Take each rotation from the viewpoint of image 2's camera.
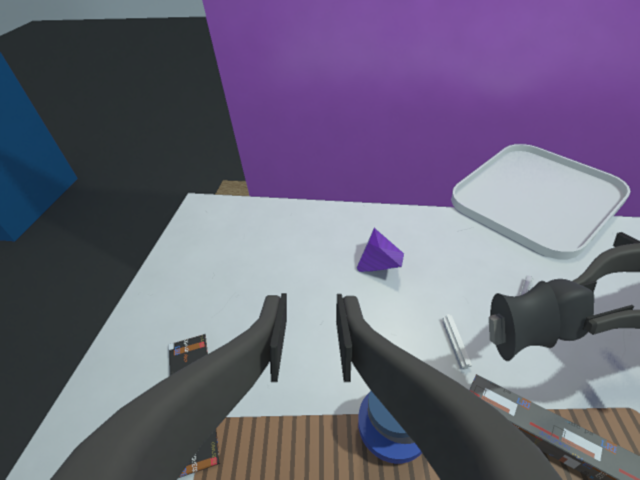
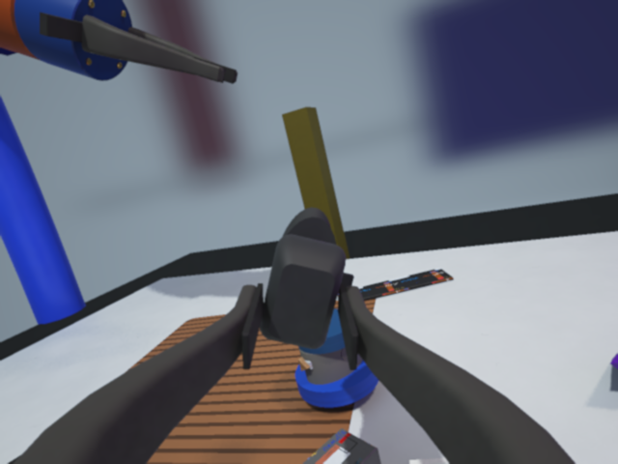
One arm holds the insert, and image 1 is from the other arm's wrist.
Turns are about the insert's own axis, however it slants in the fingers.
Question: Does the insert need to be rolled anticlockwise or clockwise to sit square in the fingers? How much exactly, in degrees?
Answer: 12° anticlockwise
